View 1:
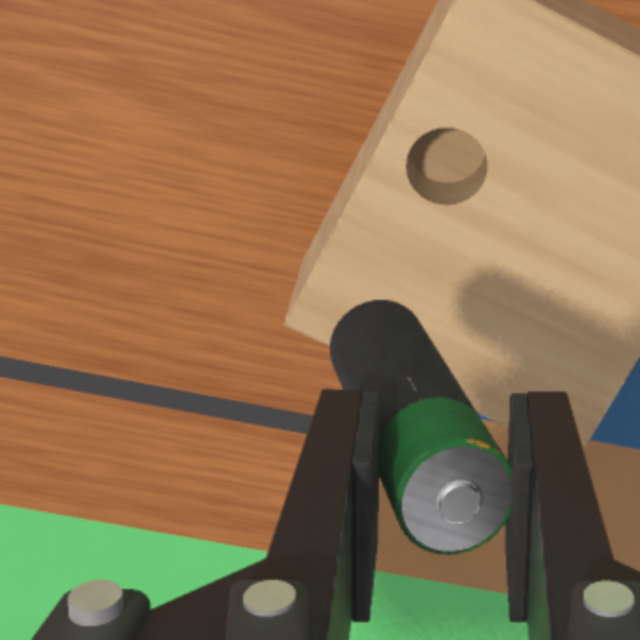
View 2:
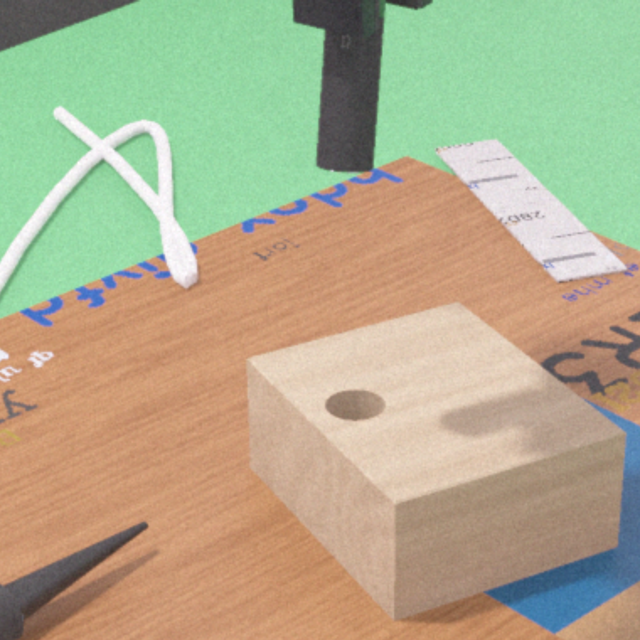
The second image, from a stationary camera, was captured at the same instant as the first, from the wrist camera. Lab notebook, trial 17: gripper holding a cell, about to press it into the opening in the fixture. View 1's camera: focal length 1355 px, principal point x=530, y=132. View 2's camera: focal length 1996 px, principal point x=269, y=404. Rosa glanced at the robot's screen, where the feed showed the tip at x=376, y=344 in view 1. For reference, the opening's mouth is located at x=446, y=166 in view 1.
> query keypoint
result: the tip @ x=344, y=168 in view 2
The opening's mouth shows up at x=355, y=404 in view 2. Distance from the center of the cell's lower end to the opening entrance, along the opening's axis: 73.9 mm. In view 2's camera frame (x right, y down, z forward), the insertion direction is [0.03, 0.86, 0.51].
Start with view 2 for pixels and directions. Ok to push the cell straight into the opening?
No. Tilt the cell's rear end 4° left and 14° towards the camera, pivoting on its tip. Move the cell 2.4 mm right and 10.1 mm away from the camera. Then push it straight in.
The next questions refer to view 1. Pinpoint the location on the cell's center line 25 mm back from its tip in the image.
x=411, y=411
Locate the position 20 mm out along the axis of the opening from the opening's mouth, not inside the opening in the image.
x=445, y=199
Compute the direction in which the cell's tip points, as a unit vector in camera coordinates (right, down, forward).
[-0.29, -0.21, 0.93]
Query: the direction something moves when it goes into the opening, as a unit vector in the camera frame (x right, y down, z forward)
[-0.05, -0.29, 0.96]
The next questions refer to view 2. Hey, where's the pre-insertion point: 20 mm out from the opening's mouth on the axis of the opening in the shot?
x=354, y=339
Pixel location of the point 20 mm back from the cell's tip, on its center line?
x=350, y=86
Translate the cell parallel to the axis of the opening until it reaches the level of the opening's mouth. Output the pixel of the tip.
x=346, y=424
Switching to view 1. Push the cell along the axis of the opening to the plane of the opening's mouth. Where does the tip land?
x=398, y=183
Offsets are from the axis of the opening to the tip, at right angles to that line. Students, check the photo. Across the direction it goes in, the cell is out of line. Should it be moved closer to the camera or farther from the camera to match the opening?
Closer
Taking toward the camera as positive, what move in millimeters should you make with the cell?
4.5 mm
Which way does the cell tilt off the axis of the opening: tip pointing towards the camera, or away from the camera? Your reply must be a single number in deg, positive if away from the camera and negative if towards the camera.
5
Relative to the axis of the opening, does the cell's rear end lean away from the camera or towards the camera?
towards
